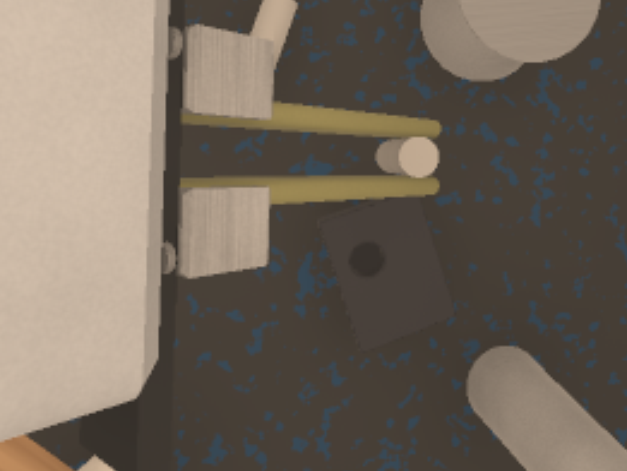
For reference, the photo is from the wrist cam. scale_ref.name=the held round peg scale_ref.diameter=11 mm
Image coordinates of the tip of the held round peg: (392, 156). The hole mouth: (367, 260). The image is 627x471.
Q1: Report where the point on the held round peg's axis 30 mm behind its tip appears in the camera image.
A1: (411, 156)

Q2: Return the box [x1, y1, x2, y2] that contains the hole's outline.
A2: [351, 243, 384, 276]

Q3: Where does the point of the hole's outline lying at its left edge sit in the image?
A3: (351, 260)

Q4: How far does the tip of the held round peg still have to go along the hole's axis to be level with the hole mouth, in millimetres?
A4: Can't tell exactly when looking along the axis: roughly 0 to 20 mm. A side view would settle it.

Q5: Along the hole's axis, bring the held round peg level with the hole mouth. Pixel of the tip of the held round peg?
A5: (391, 156)

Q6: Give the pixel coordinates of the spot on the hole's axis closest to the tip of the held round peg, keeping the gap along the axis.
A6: (368, 261)

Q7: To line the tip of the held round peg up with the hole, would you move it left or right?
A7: Left

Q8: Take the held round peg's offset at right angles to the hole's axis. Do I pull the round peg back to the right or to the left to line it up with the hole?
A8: left

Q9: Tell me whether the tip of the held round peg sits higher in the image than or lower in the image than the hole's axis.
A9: Higher

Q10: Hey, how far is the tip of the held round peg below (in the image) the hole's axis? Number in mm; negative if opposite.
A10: -34.8
